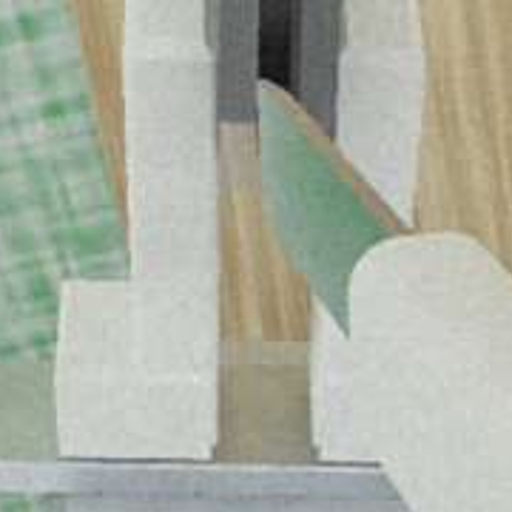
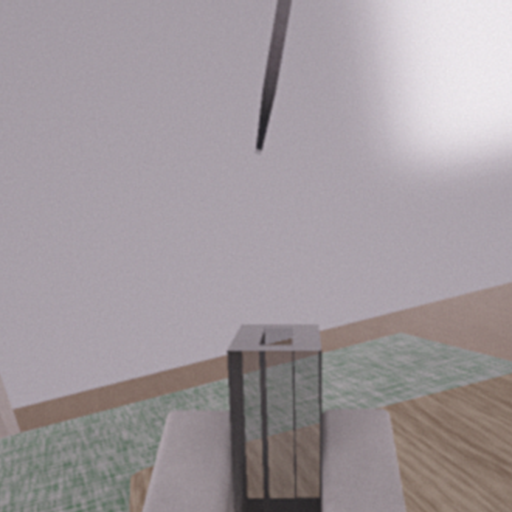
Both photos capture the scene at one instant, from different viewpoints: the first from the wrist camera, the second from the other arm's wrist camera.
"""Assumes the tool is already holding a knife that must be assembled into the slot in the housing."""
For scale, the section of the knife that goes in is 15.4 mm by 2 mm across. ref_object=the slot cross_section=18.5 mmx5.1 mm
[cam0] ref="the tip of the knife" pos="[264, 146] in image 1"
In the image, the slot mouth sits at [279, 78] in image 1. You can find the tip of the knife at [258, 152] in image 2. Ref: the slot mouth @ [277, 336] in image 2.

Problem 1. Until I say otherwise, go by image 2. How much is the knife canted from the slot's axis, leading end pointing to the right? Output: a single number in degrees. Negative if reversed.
-12.2
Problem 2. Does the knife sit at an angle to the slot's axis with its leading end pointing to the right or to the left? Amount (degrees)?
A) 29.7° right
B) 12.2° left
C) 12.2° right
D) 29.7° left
B
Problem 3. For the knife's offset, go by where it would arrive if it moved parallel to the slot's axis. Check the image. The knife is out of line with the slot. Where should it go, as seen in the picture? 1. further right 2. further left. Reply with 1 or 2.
1
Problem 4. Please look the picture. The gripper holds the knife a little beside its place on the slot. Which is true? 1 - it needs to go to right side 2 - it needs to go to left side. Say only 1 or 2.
1
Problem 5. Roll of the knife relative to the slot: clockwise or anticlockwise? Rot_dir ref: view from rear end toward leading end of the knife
Anticlockwise
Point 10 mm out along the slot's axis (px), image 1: [281, 100]
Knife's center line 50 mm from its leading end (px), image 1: [399, 315]
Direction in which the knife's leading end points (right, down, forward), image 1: [-0.32, -0.51, 0.80]
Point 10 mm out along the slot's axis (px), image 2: [276, 273]
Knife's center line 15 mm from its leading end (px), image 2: [276, 45]
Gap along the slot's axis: 28 mm
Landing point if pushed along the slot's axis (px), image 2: [263, 336]
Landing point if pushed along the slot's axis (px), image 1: [259, 78]
